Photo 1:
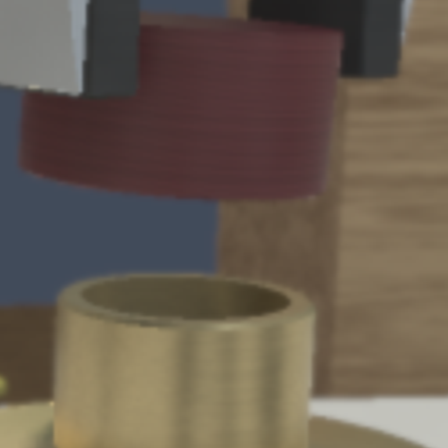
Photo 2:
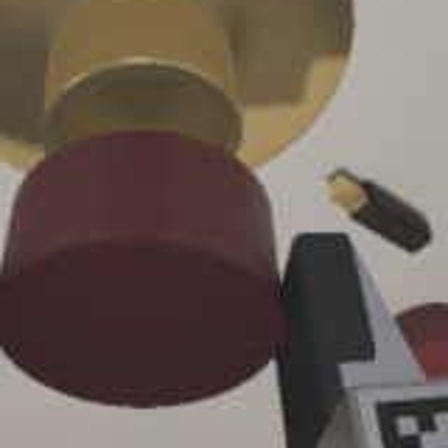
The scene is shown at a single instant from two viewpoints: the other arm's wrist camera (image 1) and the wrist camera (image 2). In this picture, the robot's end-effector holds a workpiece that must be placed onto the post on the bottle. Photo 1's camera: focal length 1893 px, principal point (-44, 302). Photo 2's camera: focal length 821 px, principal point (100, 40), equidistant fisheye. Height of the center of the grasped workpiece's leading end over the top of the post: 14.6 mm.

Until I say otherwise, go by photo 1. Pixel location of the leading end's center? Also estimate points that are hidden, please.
(170, 177)
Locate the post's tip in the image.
(185, 296)
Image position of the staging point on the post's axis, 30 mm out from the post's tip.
(194, 56)
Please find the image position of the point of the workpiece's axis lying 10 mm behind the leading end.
(177, 97)
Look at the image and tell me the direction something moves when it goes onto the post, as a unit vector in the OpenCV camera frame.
[-0.01, 0.98, 0.21]
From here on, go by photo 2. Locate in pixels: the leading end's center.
(141, 226)
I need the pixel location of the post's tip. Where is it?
(143, 140)
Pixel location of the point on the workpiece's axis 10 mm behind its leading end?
(139, 279)
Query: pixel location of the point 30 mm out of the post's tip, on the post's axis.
(147, 296)
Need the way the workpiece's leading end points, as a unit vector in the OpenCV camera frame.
[0.06, -0.56, 0.82]
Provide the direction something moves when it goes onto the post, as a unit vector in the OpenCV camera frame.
[0.02, -0.59, 0.81]
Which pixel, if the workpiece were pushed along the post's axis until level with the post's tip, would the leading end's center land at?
(140, 157)
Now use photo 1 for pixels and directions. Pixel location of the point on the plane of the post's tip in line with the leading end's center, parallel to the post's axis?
(166, 291)
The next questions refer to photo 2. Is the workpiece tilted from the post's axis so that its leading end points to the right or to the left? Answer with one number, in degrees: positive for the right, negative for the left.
3
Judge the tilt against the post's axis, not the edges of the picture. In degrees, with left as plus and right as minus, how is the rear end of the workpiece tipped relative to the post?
+3°
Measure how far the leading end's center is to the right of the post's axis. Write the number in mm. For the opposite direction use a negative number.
-0.6
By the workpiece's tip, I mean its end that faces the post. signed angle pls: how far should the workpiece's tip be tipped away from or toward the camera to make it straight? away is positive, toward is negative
-2°
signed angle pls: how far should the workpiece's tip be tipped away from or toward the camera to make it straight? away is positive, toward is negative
-2°
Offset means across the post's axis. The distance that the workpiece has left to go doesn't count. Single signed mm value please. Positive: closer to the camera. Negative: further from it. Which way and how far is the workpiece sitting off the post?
-3.7
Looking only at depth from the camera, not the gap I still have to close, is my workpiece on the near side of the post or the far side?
It's on the far side.
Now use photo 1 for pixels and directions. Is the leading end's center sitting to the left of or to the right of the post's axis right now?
left
